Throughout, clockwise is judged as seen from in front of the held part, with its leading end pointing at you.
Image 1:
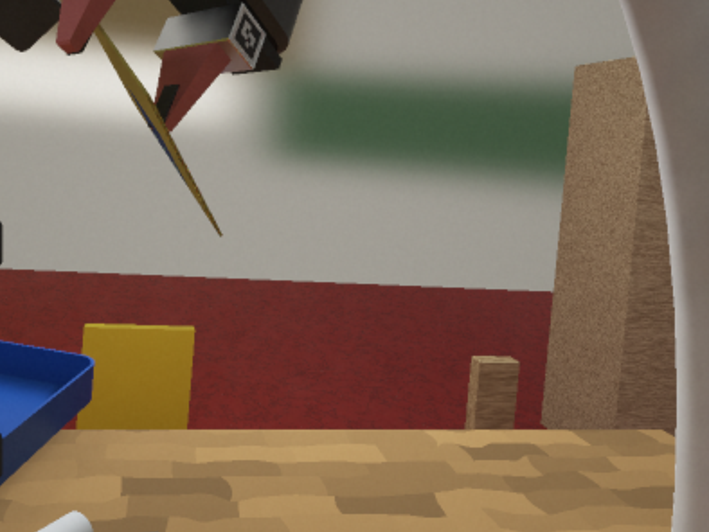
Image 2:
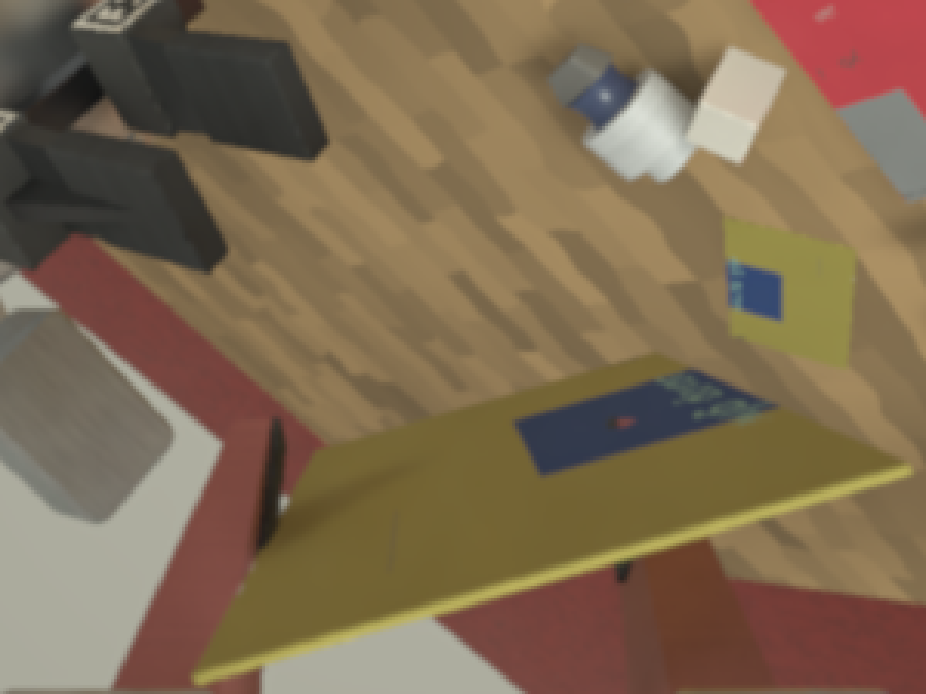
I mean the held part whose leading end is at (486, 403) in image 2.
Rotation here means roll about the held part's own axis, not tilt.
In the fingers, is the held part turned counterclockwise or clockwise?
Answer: clockwise
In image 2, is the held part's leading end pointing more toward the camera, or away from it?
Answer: away
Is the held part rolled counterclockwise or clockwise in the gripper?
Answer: clockwise
